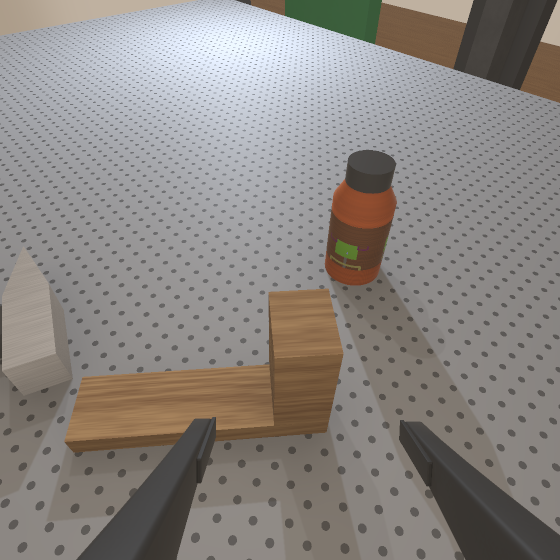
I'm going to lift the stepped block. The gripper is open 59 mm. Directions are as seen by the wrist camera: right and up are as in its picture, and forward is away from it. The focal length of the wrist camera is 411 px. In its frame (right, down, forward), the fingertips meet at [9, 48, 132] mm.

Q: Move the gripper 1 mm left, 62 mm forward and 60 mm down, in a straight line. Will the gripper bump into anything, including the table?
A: Yes

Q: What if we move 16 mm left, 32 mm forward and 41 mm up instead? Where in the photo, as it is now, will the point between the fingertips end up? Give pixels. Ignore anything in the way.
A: [262, 298]

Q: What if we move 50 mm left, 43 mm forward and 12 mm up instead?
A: [182, 364]
